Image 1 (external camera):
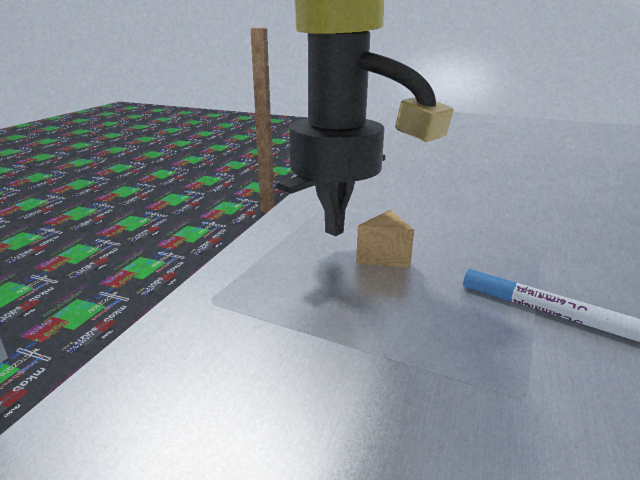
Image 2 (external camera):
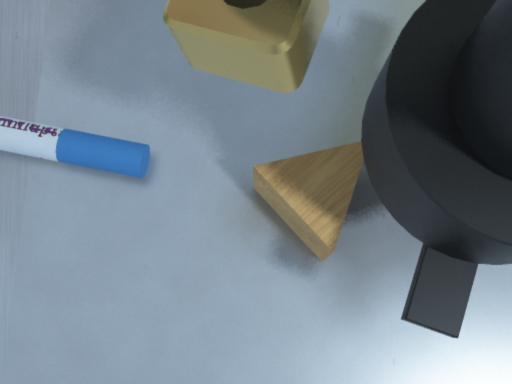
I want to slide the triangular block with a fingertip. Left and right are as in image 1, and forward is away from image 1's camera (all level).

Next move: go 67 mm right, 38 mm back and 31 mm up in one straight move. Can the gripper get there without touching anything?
No.
